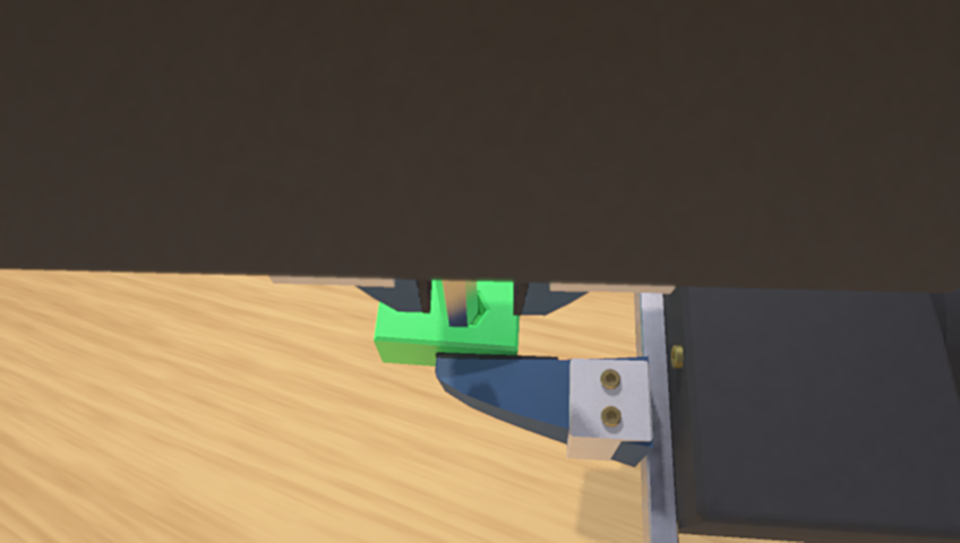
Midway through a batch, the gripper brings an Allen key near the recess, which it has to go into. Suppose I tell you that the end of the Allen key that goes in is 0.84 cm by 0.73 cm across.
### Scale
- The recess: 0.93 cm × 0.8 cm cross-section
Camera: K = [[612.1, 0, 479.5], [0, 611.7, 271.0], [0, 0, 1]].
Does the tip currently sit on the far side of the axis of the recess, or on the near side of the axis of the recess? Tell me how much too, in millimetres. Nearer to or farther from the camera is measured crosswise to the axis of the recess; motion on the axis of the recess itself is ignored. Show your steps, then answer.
Tip at (459, 312), recess at (467, 307)
Gap along the axis ≈ 7.5 mm
Pushed straight in, it lands at (459, 324)
Its miss has a component of 16.3 px to the near side
Scale that way ≈ 3.92 px/mm
Offset = 16.3 / 3.92 = 4.2 mm
Answer: 4.2 mm to the near side
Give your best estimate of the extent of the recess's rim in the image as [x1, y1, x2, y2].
[449, 291, 485, 323]
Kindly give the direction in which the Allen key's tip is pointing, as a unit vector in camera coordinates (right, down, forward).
[0.00, 0.42, 0.91]
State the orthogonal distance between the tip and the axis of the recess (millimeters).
4.6
